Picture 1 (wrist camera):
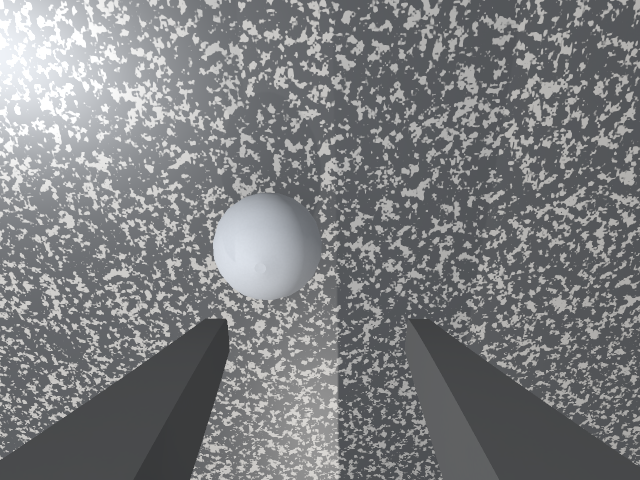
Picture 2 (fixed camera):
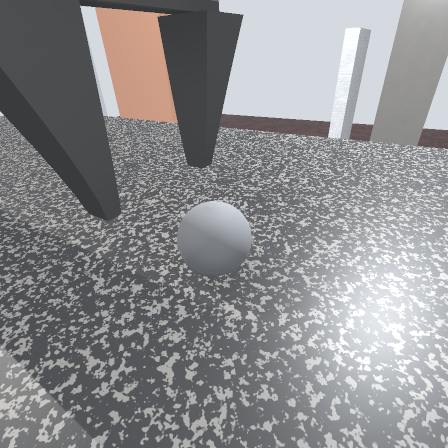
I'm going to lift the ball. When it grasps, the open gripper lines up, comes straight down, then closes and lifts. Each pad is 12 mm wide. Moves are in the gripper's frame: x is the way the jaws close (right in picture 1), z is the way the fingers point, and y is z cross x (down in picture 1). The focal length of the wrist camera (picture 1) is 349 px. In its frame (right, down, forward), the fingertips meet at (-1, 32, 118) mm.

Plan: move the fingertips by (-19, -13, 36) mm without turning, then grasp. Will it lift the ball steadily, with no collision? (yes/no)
yes

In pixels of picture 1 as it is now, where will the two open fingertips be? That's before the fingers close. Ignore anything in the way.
(202, 256) and (344, 256)

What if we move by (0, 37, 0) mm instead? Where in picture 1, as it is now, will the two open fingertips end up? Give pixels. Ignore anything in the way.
(236, 417) and (397, 417)
